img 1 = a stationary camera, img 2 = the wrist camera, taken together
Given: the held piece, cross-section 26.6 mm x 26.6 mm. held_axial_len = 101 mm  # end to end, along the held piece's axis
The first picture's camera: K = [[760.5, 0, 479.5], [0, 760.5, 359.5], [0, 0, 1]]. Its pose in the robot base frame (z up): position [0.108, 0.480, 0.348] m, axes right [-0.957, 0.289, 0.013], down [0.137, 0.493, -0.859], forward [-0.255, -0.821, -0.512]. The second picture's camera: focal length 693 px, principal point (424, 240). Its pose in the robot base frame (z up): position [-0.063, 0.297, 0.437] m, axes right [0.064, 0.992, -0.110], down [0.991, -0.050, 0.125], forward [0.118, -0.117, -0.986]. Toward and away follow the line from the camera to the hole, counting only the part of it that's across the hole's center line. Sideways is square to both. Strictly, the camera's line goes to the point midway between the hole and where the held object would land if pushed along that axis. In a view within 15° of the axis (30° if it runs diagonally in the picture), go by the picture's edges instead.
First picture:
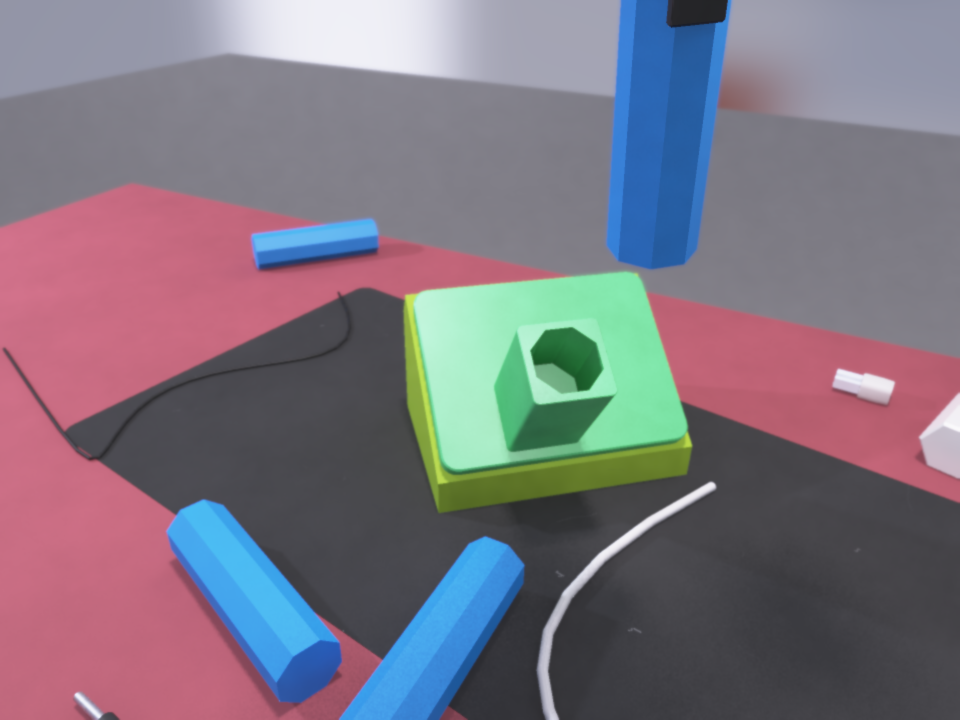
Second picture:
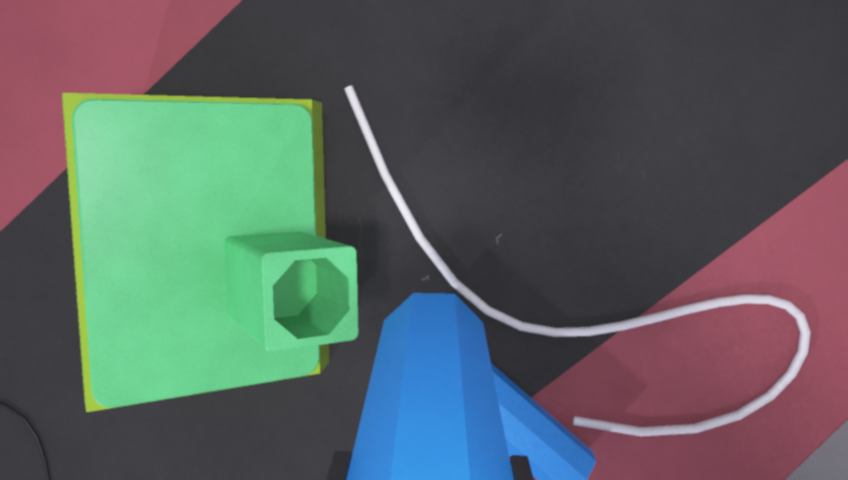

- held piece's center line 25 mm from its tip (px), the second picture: (432, 377)
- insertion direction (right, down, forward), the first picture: [-0.15, 0.42, 0.89]
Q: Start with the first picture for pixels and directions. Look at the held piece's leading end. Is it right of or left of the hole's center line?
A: right
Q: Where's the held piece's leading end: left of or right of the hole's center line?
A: right
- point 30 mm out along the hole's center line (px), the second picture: (341, 313)
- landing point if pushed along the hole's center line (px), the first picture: (578, 364)
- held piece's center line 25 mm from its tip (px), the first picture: (658, 174)
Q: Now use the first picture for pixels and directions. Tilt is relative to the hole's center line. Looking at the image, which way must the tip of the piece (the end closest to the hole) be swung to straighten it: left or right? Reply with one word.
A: left
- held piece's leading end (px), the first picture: (651, 247)
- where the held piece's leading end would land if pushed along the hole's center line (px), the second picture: (319, 286)
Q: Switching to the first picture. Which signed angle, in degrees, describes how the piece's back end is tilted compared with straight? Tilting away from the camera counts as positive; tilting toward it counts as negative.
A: +20°
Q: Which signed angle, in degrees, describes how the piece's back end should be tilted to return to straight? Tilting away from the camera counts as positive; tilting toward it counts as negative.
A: -20°
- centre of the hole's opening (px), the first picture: (567, 359)
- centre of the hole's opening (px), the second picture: (312, 298)
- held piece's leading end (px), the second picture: (433, 340)
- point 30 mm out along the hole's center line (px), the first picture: (585, 327)
